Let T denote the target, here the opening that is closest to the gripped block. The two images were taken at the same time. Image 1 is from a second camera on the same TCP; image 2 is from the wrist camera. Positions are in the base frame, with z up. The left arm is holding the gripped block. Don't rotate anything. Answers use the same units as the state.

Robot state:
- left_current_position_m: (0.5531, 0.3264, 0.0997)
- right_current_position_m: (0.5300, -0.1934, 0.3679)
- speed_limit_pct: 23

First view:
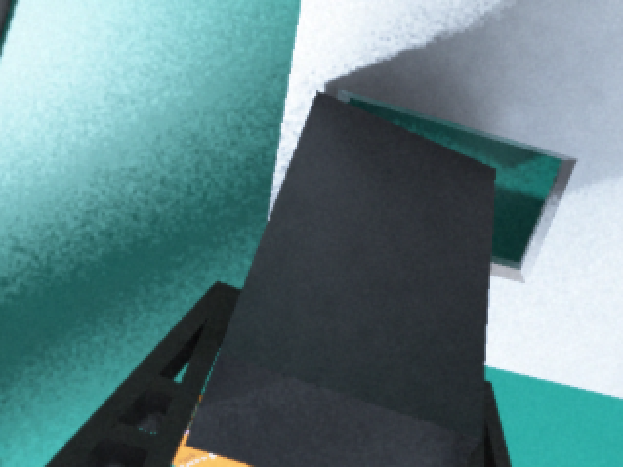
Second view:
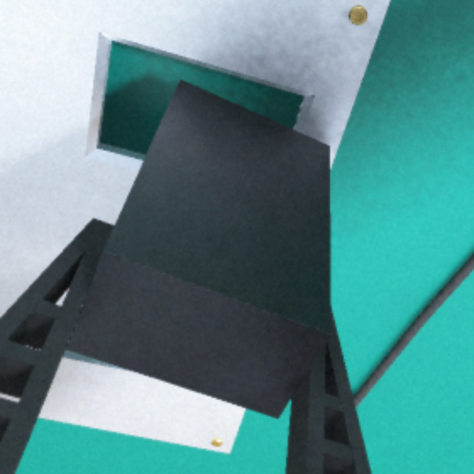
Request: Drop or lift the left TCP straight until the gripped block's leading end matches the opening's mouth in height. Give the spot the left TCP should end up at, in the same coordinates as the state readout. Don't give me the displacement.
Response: (0.5531, 0.3264, 0.0984)
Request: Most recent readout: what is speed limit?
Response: 23%
